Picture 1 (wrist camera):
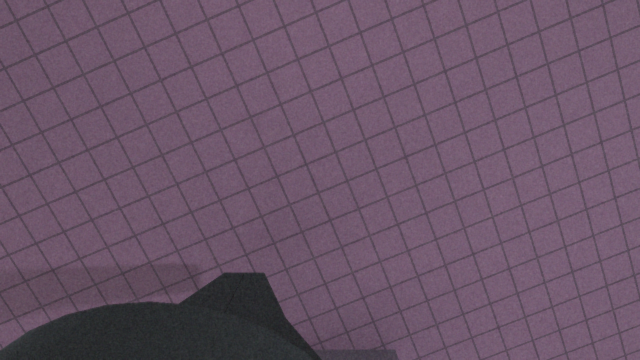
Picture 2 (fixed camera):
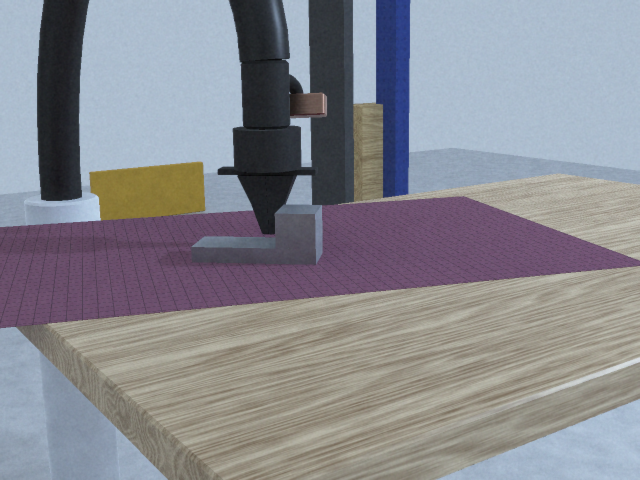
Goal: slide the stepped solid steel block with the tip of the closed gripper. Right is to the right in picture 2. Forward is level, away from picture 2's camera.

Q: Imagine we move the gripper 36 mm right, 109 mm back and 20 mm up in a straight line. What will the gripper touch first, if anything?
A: The stepped solid steel block
